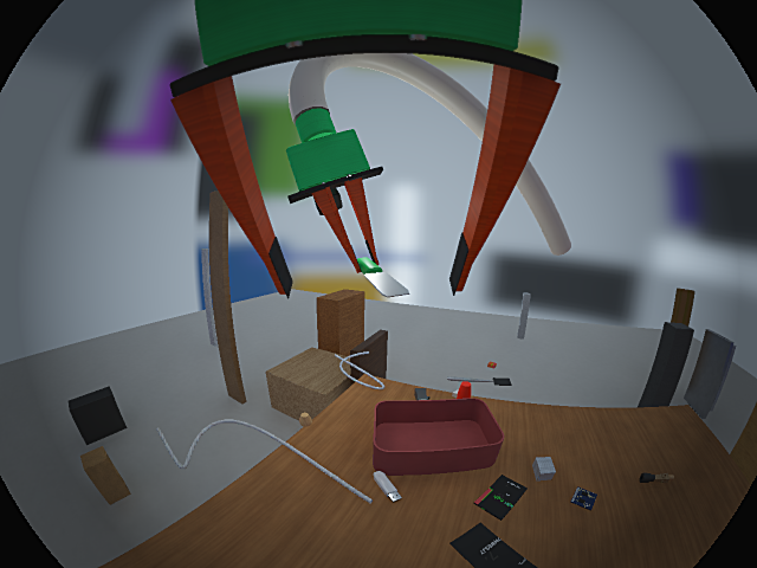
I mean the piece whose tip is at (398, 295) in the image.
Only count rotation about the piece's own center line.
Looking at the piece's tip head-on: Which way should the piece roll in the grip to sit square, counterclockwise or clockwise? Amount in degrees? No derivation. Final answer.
15.2° counterclockwise
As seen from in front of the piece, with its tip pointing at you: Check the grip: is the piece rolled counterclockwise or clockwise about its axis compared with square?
clockwise
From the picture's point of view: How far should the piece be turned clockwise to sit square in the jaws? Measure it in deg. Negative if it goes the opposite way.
-15.2
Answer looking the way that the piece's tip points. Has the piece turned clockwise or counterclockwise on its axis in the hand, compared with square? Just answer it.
counterclockwise
